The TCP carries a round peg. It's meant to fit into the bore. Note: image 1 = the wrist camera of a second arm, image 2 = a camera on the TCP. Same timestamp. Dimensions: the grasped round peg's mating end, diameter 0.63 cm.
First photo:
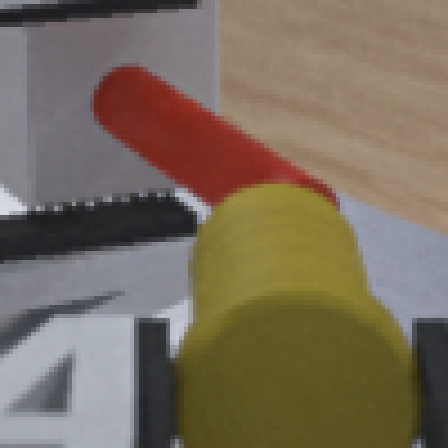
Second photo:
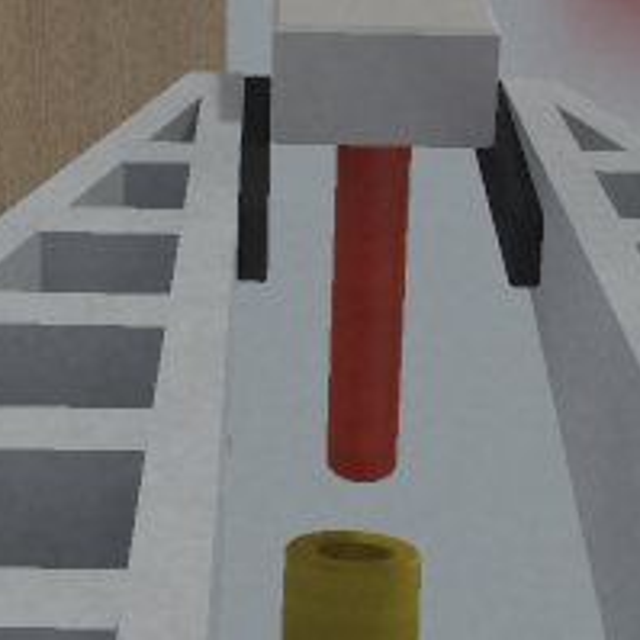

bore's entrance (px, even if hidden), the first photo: (275,263)
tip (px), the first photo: (301,221)
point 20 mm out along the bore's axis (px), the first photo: (260,169)
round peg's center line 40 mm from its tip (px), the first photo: (102,84)
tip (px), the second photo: (361,460)
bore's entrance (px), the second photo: (353,548)
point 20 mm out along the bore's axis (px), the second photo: (362,313)
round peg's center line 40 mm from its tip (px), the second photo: (378,39)
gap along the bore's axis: 6.9 mm
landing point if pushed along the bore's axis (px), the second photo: (358,541)
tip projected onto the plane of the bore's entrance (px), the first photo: (308,256)

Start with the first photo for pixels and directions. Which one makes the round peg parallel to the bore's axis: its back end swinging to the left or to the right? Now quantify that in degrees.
right, 21.8°

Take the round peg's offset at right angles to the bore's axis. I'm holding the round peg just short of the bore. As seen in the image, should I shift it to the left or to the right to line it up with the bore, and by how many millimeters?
To the left, 2.4 mm

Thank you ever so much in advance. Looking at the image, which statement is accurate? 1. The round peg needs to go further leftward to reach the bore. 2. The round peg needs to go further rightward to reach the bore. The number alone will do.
1
